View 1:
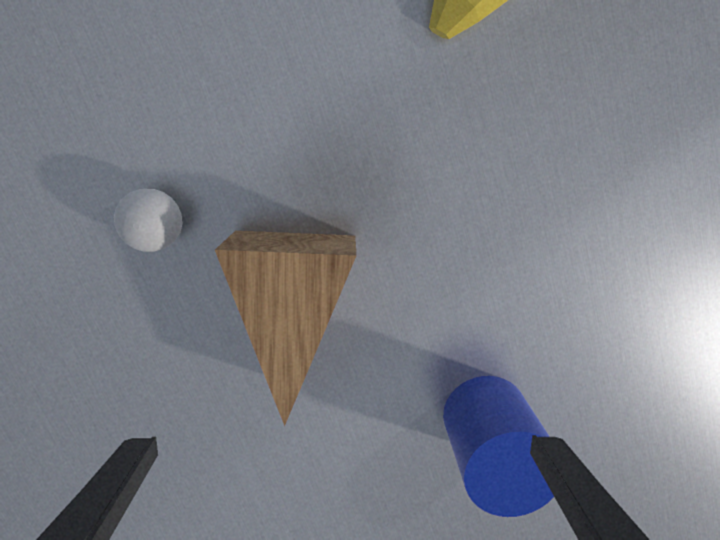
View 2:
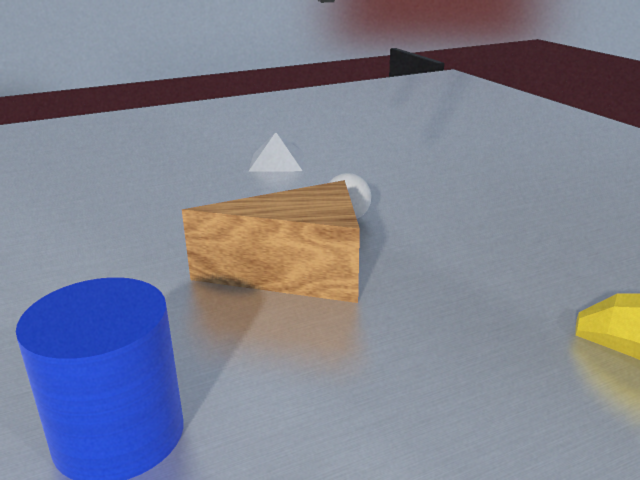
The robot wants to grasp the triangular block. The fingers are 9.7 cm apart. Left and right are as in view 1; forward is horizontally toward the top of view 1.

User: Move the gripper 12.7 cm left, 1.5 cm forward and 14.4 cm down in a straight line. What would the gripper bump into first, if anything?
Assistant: The triangular block
